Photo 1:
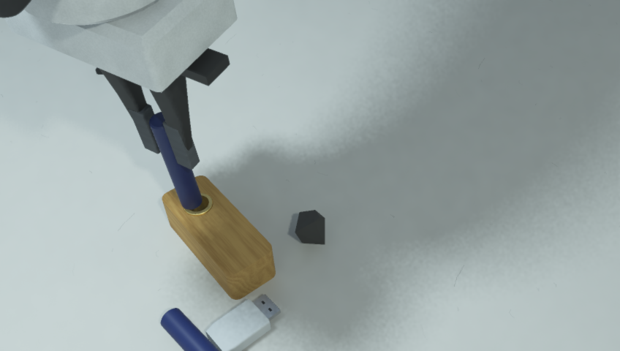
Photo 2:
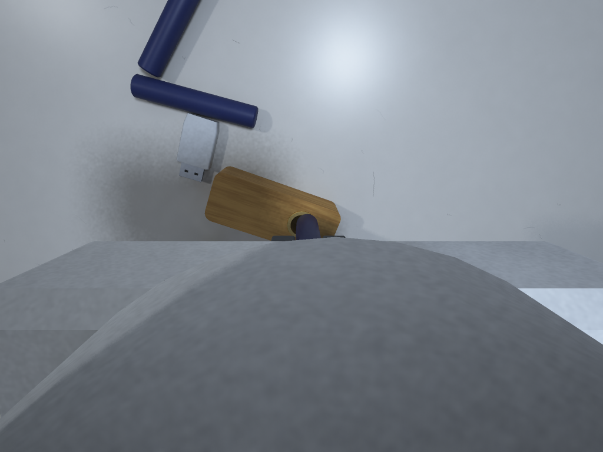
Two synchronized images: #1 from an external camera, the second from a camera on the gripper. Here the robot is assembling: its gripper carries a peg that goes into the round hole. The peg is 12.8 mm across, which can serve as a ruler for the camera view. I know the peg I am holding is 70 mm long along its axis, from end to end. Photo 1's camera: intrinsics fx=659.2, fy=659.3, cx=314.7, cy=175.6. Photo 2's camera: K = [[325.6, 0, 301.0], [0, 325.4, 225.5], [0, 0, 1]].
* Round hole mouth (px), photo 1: (197, 203)
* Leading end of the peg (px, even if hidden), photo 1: (192, 201)
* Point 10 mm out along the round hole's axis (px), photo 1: (194, 191)
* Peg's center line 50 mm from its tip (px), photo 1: (170, 145)
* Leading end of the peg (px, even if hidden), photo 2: (307, 224)
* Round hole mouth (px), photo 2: (301, 225)
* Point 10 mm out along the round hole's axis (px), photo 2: (301, 231)
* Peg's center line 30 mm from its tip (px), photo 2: (308, 237)
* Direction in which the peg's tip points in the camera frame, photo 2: [0.00, -0.24, 0.97]
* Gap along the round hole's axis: 0.7 mm
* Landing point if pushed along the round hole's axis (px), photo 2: (307, 223)
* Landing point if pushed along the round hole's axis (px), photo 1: (192, 202)
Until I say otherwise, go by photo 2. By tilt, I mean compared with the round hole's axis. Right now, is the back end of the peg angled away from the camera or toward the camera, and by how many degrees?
Toward the camera, 6 degrees
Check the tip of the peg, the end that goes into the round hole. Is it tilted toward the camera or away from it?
Away from it
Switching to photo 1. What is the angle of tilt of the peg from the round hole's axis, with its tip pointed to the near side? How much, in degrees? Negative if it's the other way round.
-5
